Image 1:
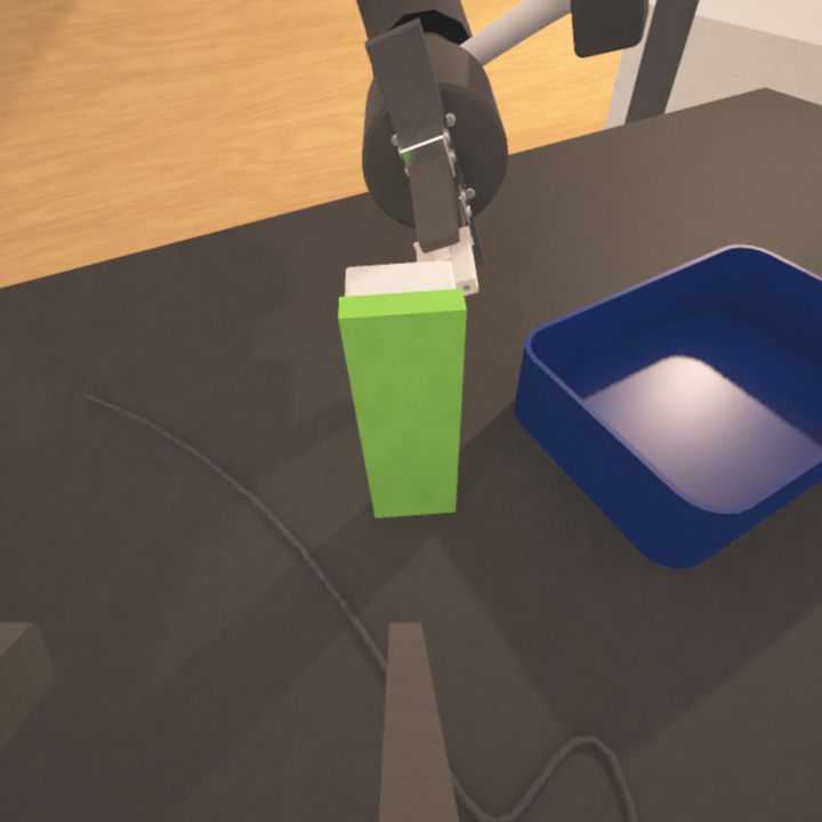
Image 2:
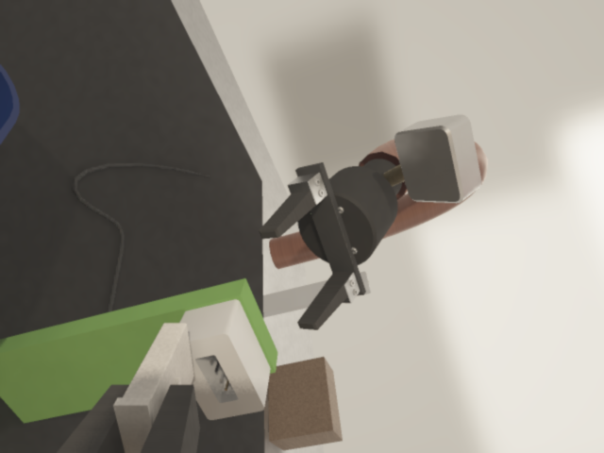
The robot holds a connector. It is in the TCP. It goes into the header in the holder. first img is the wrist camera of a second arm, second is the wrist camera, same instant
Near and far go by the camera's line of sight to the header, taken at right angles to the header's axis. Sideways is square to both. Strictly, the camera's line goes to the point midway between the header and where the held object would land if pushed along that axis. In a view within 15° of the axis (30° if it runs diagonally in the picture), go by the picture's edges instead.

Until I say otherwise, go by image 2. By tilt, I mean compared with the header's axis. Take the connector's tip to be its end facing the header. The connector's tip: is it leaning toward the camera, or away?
away
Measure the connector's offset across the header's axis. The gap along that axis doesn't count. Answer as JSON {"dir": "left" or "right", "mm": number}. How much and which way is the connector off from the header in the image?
{"dir": "left", "mm": 14}
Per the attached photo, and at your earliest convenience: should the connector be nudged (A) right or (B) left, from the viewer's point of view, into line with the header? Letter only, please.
A
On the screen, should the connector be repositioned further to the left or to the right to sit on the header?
It should be repositioned further to the right.
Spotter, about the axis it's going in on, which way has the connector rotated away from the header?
Clockwise
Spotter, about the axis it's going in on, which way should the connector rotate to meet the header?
Counterclockwise
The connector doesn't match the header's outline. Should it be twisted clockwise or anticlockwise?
anticlockwise
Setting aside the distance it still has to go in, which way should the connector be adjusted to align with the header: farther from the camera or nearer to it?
Farther
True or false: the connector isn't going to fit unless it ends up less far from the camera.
False
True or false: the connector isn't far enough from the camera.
True
